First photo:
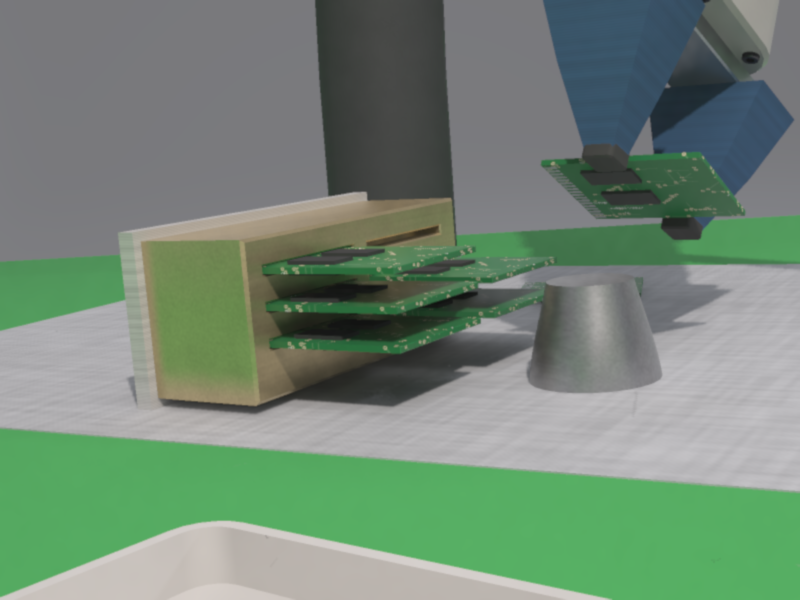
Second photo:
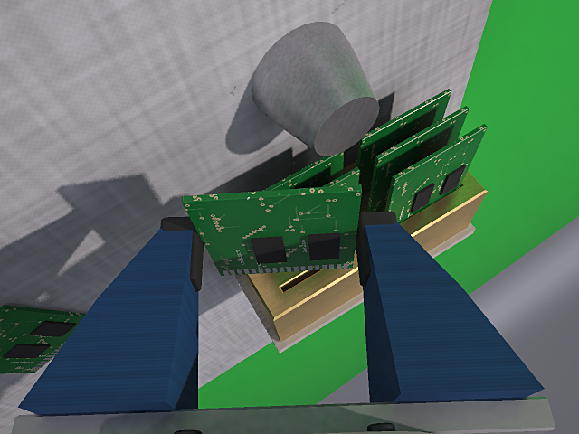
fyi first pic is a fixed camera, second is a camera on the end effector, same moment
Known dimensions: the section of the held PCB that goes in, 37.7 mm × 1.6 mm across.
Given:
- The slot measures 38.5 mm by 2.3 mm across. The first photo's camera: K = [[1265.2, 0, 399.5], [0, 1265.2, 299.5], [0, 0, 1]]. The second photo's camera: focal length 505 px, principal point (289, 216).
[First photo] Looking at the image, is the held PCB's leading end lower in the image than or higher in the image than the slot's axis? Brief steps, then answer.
Leading end at (569, 190), slot at (405, 237)
Gap along the axis ≈ 42.9 mm
Pushed straight in, it lands at (438, 195)
Its miss has a component of 41.1 px toward the top of the picture
Scale that way ≈ 3.43 px/mm
Offset = 41.1 / 3.43 = 12.0 mm
So: higher
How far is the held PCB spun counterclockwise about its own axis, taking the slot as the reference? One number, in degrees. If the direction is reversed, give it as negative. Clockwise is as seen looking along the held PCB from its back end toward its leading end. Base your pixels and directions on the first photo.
-29
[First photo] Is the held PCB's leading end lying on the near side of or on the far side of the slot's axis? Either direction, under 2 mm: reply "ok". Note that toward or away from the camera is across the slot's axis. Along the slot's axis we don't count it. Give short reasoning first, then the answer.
The first photo: leading end at (569, 190), slot at (405, 237)
The second photo: leading end at (286, 269), slot at (325, 263)
Let g be the gap along the axis, d the offset away from the first photo's camera, and s the offset downward in the first photo
s ≈ -12.0 mm
In the first photo it looks 45.9 mm out along the axis: 0.84 g + 0.55 d + 0.01 s = 45.9
In the second photo it looks -11.2 mm across the axis (right is positive): -0.89 d - 0.45 s = -11.2
Solving: g = 42.6 mm, d = 18.7 mm
So: far side
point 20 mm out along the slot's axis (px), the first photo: (465, 236)
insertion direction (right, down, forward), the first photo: [-0.83, -0.02, 0.55]
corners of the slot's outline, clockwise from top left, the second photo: (280, 286), (365, 236), (369, 240), (283, 292)
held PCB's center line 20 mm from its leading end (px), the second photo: (280, 240)
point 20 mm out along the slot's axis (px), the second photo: (325, 241)
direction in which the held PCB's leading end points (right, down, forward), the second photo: [0.07, 0.45, 0.89]
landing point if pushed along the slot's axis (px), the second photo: (294, 312)
